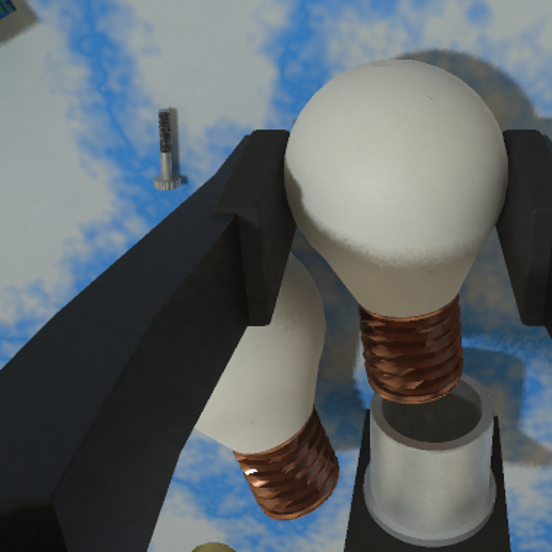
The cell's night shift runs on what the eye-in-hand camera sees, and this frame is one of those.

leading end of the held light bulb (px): [414, 372]
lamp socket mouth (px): [431, 404]
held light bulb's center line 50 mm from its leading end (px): [398, 199]
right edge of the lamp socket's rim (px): [482, 406]
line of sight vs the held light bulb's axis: 52°
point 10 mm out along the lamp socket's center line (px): [432, 374]

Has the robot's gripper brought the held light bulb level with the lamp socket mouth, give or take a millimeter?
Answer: no
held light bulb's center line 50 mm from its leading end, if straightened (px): [417, 198]

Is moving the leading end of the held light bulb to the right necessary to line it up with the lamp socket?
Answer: yes

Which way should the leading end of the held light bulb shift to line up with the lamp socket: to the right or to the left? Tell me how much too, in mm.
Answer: right, 4.6 mm
